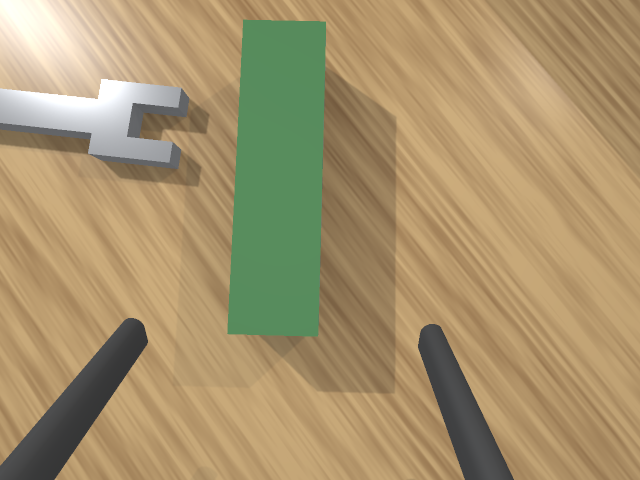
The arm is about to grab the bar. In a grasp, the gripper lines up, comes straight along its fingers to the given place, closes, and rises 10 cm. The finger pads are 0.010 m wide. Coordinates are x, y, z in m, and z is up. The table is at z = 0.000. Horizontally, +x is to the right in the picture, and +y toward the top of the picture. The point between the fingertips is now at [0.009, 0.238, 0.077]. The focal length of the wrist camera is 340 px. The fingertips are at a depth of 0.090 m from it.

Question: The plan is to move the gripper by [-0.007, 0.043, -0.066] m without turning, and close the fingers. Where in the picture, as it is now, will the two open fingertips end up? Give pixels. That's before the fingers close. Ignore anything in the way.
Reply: [208, 213] and [360, 216]

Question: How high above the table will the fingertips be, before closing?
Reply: 0.011 m

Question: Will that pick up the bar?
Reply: Yes
